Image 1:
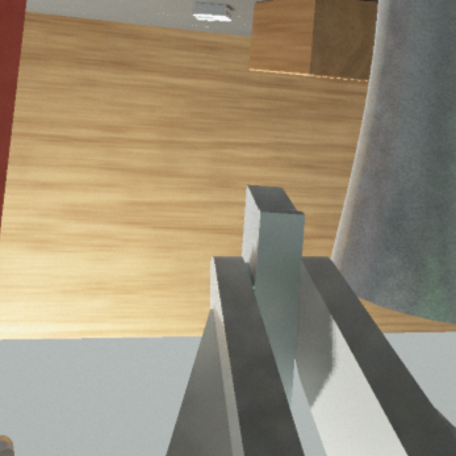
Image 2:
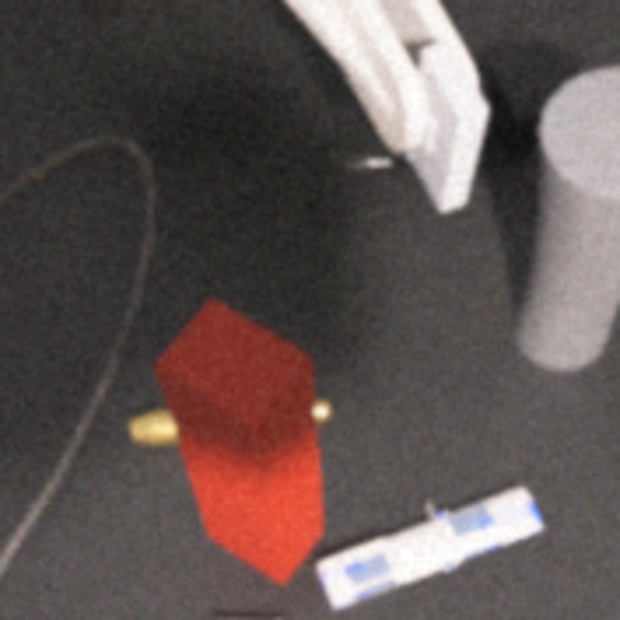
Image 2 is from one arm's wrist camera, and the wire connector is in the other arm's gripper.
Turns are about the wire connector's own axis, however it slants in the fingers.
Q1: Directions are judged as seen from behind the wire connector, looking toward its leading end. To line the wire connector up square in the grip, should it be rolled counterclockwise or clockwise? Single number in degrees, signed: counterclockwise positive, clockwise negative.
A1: 4.1
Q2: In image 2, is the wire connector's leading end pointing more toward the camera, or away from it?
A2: Toward
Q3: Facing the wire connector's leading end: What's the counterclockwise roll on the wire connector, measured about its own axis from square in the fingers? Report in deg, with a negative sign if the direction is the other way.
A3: 4.1
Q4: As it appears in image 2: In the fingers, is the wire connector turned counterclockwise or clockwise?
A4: Counterclockwise
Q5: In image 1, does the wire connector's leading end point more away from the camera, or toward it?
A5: Away
